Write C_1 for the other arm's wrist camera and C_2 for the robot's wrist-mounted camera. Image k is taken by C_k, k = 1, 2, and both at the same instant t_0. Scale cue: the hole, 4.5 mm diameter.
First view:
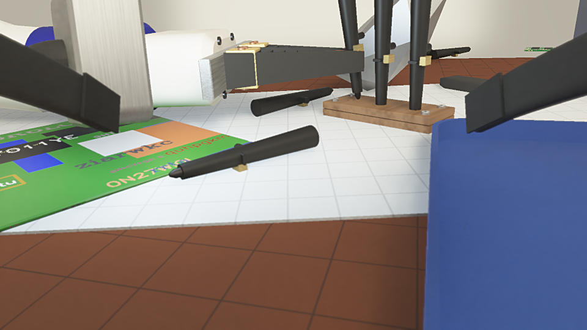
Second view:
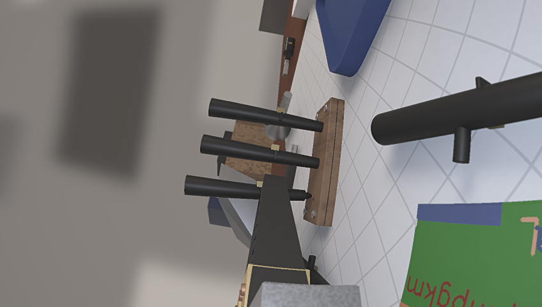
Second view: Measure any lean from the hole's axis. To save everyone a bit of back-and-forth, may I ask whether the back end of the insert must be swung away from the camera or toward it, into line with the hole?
Away
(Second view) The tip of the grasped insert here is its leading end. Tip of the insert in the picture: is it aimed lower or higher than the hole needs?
higher
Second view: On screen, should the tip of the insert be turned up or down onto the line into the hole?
down
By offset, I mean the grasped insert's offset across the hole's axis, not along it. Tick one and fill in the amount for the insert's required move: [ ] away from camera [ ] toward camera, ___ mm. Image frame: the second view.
Toward camera, 3.9 mm
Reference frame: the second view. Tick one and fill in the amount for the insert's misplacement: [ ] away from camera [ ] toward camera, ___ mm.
Away from camera, 3.9 mm
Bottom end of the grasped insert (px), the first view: (358, 99)
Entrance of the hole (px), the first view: (350, 100)
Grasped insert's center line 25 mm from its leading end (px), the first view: (353, 59)
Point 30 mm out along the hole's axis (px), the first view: (350, 51)
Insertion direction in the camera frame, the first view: [0.05, 0.94, 0.34]
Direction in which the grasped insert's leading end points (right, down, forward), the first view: [0.17, 0.92, 0.36]
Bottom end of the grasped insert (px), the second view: (311, 195)
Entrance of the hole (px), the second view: (312, 201)
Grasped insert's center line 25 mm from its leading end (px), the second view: (270, 193)
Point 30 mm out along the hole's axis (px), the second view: (261, 193)
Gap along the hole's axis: 0.3 mm
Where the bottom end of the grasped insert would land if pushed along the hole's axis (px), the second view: (311, 196)
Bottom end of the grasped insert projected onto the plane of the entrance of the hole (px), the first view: (358, 99)
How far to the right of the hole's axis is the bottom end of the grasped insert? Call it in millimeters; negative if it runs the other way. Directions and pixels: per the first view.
4.8
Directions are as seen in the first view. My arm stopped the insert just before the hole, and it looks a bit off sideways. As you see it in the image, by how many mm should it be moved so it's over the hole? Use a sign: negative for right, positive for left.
+4.8 mm
